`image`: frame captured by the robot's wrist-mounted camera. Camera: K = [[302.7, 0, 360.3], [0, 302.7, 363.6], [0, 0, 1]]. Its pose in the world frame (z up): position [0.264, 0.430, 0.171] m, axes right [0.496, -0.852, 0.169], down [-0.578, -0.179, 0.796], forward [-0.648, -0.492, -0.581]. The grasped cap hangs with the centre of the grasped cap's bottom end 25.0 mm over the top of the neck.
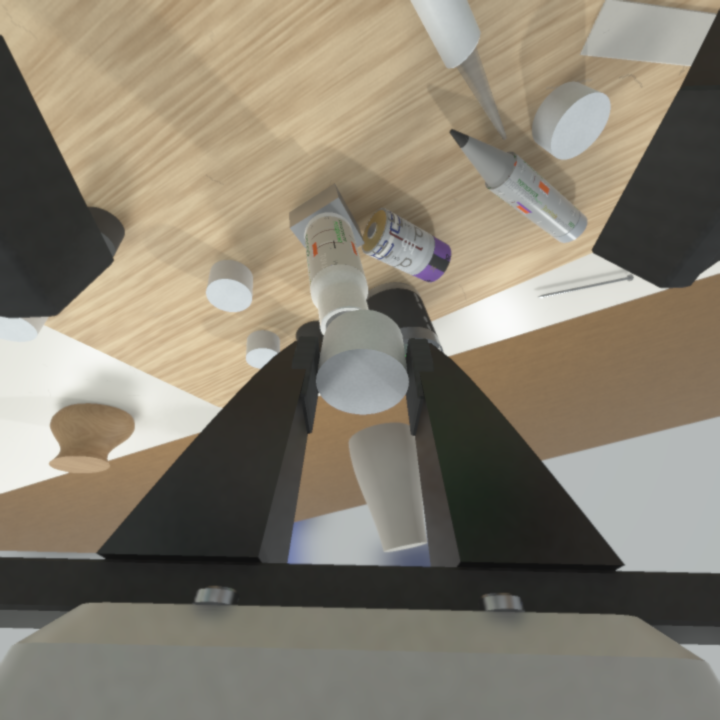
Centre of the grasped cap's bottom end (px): x=363, y=343
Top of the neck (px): x=346, y=326
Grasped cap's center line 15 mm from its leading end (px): x=362, y=375
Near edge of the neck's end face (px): x=342, y=308
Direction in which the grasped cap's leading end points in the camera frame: [0.02, -0.66, 0.75]
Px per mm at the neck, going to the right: 2.4
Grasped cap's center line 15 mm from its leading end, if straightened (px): x=371, y=381
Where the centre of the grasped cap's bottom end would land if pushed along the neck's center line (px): x=351, y=292
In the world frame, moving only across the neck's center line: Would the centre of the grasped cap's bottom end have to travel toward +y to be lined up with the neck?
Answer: No
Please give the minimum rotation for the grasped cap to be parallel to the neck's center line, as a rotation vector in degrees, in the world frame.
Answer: [15, -5, 0]
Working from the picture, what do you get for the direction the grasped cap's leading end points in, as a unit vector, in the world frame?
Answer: [-0.09, -0.26, -0.96]
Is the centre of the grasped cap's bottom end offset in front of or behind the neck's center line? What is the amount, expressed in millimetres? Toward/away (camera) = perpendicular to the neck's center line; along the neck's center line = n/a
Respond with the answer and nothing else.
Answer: In front, 17.2 mm
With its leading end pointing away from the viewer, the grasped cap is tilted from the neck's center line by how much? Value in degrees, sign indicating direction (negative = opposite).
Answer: 14
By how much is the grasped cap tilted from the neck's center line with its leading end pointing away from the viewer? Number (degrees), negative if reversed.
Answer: 14
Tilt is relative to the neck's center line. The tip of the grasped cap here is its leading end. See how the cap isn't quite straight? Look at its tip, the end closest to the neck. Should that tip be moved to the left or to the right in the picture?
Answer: Left
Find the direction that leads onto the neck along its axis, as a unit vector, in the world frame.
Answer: [0.00, 0.00, -1.00]
